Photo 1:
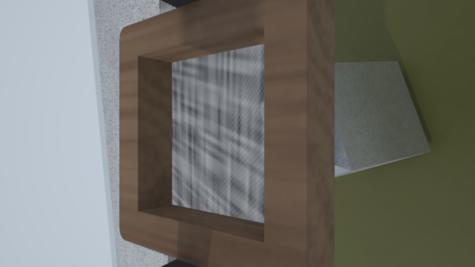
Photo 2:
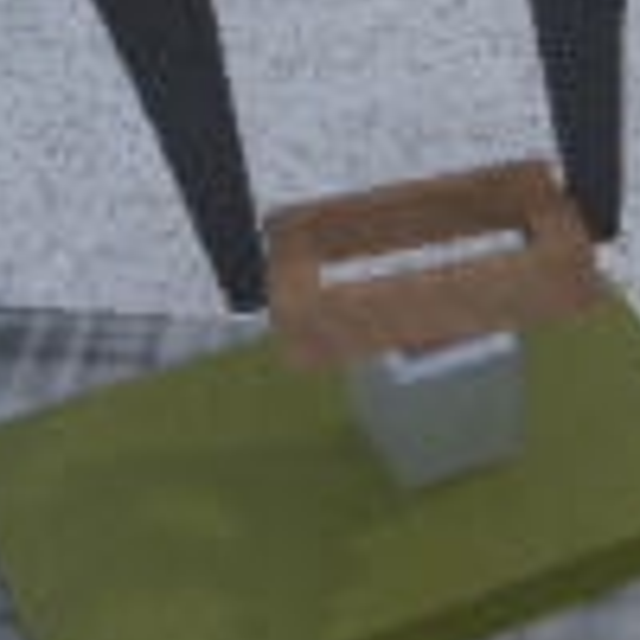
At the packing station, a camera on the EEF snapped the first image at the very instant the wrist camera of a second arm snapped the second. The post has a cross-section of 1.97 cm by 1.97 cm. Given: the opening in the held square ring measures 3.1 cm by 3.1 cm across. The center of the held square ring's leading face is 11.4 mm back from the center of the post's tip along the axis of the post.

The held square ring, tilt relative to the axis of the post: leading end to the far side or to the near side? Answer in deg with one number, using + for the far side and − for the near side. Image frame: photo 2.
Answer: -19
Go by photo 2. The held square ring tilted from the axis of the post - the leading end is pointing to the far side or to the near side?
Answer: near side
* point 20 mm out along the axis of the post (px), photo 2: [430, 212]
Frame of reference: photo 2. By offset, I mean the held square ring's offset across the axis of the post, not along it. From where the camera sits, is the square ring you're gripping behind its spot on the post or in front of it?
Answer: In front
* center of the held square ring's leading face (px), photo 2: [427, 283]
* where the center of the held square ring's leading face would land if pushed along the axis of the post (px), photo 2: [427, 341]
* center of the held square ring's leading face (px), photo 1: [224, 133]
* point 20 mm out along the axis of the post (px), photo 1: [195, 147]
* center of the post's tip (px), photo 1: [291, 133]
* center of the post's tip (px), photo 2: [431, 316]
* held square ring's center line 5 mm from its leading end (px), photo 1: [205, 133]
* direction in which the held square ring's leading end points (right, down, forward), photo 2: [0.19, 0.90, 0.40]
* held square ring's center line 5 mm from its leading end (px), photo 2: [421, 251]
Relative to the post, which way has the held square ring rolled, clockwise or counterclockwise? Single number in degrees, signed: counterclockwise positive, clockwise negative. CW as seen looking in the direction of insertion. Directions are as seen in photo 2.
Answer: -18
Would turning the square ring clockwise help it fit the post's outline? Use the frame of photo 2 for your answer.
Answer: No.
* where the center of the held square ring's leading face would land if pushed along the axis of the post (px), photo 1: [273, 126]
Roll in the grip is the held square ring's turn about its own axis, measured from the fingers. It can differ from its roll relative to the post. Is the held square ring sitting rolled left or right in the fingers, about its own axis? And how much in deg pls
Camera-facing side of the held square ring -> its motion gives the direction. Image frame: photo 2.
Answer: 0°
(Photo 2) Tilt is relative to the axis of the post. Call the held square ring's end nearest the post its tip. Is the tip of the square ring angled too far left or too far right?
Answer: Too far right
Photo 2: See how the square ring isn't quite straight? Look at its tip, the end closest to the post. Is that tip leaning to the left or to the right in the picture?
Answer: Right
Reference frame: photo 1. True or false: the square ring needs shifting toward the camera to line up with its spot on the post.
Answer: True
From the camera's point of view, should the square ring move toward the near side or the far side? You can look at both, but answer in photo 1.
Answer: Toward the near side.
